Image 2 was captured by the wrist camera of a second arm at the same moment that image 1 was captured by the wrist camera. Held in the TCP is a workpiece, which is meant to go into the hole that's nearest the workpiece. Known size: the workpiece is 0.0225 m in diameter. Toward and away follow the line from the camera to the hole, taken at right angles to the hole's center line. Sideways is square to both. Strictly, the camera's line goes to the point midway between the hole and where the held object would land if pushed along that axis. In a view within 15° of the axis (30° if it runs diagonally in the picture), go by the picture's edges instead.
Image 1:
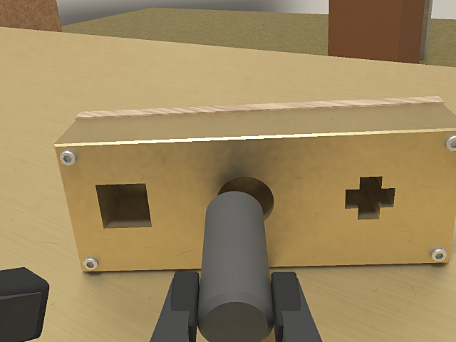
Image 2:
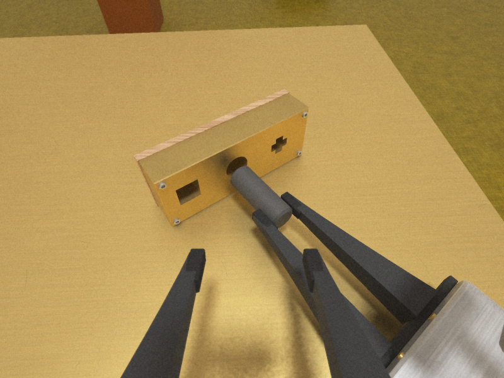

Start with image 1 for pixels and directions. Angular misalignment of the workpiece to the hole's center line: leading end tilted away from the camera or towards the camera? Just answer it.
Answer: towards
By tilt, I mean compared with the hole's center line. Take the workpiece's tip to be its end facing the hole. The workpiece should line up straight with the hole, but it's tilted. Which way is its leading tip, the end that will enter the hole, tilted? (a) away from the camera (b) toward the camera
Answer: b
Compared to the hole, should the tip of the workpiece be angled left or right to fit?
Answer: Right.
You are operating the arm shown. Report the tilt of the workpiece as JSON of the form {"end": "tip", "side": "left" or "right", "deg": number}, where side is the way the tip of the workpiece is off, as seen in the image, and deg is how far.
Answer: {"end": "tip", "side": "left", "deg": 2}
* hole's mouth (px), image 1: (245, 202)
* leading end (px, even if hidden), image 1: (234, 213)
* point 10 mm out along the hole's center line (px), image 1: (244, 214)
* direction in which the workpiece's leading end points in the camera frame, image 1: [0.00, -0.46, 0.89]
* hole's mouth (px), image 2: (237, 167)
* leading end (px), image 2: (239, 174)
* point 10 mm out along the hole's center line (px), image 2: (243, 173)
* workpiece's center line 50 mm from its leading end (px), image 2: (275, 211)
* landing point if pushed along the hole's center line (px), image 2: (233, 168)
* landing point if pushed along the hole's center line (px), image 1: (235, 202)
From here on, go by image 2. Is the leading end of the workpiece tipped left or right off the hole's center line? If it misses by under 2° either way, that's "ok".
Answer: ok
